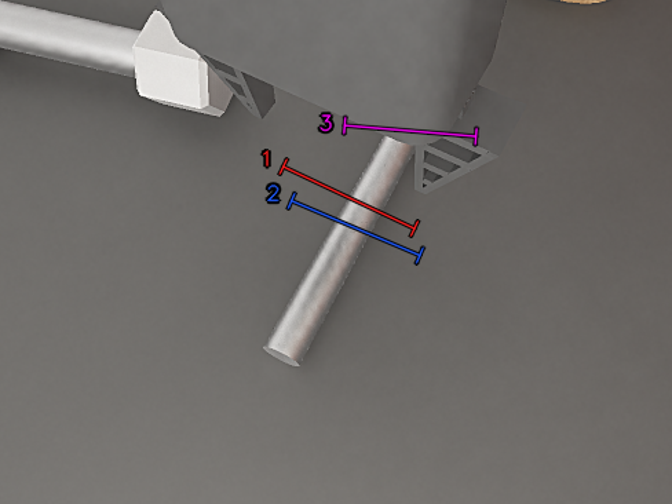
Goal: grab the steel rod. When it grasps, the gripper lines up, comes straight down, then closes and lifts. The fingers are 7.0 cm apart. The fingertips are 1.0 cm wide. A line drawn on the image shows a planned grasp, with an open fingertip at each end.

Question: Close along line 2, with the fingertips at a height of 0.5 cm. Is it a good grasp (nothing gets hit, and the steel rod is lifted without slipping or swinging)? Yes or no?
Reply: Yes
